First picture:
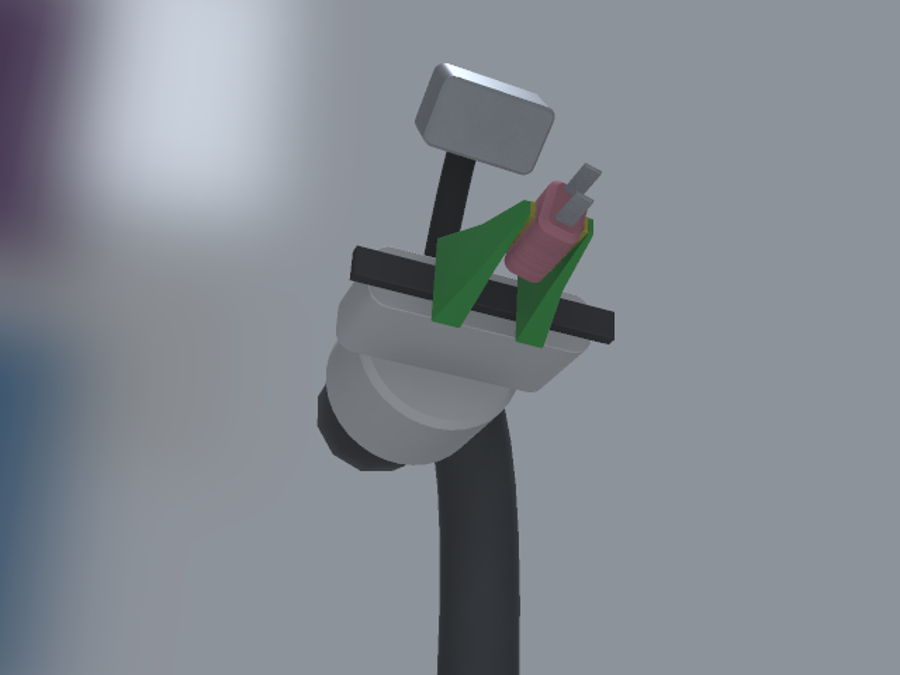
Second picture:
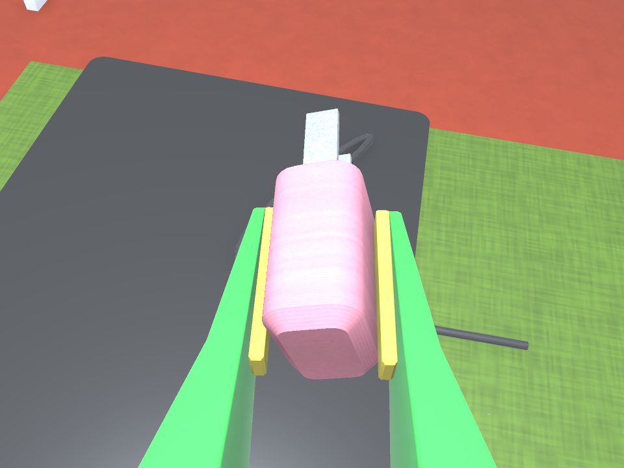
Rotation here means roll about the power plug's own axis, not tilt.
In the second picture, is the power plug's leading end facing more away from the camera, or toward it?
away

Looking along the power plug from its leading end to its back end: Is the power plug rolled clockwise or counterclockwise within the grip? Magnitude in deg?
clockwise, 14°

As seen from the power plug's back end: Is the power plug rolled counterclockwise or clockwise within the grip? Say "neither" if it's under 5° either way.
counterclockwise
